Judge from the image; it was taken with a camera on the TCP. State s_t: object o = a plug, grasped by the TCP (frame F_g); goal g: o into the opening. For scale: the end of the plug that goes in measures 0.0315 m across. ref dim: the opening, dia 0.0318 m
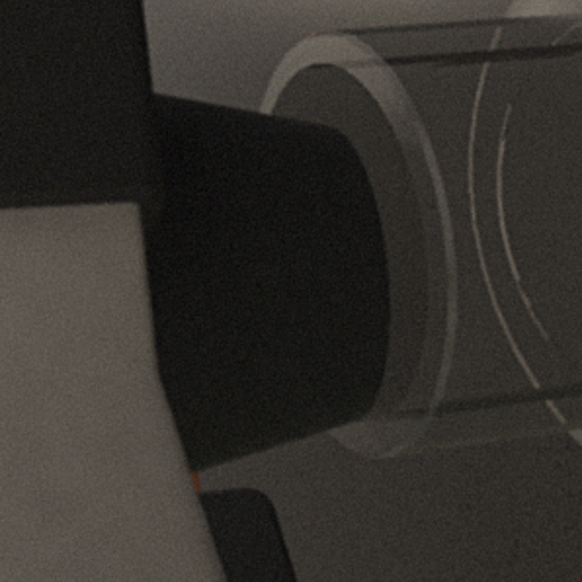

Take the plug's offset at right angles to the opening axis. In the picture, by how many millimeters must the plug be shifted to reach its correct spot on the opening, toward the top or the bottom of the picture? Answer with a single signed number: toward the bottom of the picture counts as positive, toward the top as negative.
-3 mm

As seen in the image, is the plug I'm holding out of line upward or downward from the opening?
downward

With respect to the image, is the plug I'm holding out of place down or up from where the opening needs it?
down

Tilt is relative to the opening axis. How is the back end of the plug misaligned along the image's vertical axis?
Tilted up

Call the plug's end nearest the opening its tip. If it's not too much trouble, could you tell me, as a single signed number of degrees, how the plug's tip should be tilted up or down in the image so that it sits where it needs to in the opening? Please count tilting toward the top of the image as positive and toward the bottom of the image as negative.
+3°

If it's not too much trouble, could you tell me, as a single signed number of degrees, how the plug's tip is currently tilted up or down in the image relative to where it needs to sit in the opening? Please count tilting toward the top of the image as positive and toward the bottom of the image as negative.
-3°

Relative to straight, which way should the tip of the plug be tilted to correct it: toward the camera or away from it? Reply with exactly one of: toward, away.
away

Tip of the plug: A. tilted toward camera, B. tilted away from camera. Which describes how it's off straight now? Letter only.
A

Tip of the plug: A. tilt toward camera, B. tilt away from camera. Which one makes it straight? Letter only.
B

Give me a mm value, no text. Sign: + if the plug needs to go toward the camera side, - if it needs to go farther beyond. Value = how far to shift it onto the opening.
-4

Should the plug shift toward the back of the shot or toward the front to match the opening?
Toward the back

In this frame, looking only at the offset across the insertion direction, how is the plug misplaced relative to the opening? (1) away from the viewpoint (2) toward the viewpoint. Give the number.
2
